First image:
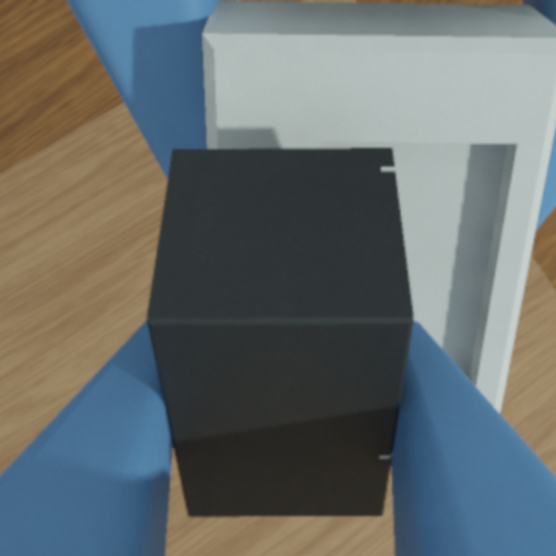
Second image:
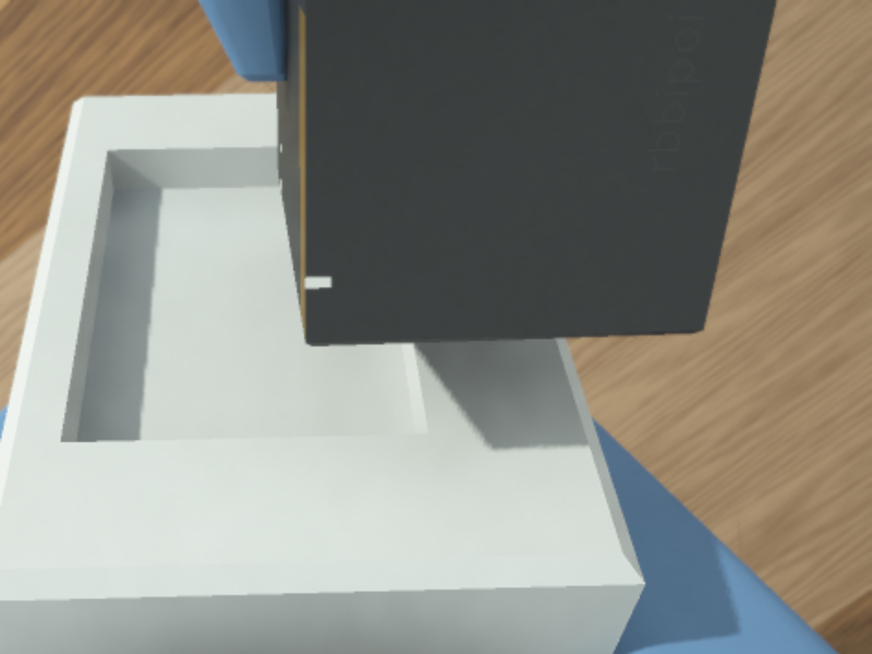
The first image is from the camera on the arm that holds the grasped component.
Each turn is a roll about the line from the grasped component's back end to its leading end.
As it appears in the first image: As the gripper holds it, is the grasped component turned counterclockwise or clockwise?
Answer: counterclockwise
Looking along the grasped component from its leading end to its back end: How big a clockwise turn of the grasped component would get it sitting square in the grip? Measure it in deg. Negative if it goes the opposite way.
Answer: -2
